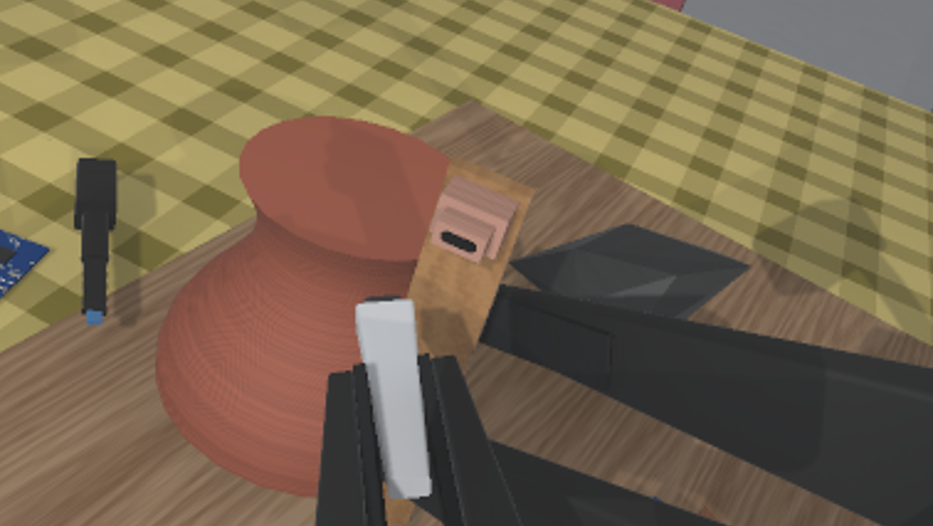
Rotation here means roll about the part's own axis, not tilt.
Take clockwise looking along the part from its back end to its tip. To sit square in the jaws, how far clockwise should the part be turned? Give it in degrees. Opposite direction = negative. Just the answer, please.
-4.4
